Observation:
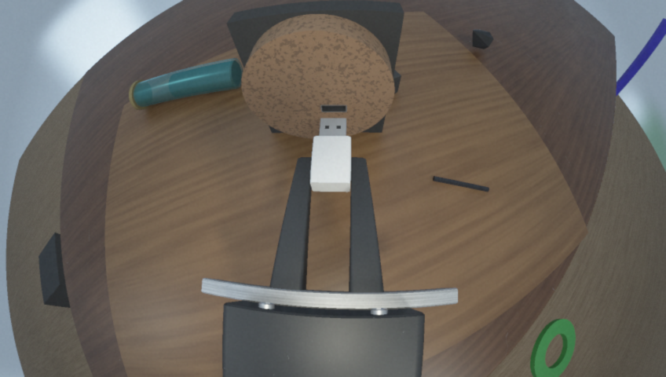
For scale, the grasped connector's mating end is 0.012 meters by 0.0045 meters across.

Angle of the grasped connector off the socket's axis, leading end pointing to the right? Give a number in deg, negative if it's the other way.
0.0
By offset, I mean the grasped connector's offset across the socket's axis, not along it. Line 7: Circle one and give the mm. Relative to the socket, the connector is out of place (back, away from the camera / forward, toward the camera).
Forward, toward the camera, 4.4 mm
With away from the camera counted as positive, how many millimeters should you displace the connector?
4.4 mm
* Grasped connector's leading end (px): (333, 120)
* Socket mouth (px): (333, 108)
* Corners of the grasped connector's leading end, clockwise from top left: (320, 117), (346, 117), (346, 123), (321, 123)
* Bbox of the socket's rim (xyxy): [321, 105, 345, 111]
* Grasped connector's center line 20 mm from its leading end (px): (331, 156)
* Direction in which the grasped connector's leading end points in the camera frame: [0.03, -0.92, 0.39]
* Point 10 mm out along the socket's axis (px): (333, 123)
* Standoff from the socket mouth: 11.7 mm
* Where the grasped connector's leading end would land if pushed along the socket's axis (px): (334, 102)
